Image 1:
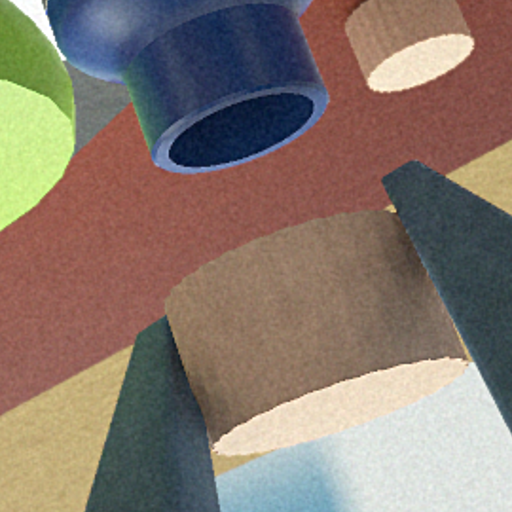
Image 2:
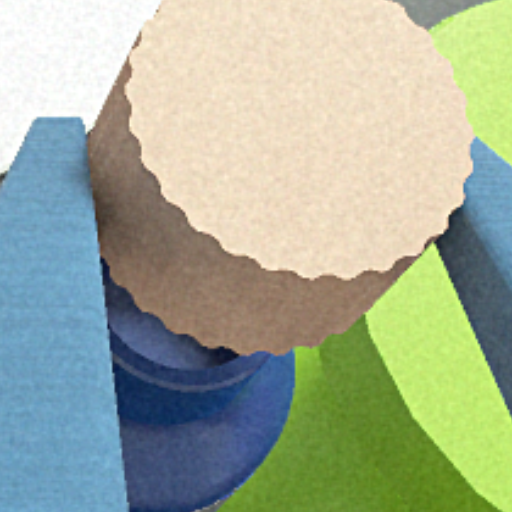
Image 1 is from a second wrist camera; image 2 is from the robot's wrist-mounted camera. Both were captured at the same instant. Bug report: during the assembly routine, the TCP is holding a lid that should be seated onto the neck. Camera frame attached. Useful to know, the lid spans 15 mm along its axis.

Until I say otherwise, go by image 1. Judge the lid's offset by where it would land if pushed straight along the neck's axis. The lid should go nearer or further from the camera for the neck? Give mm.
Nearer, 1 mm.
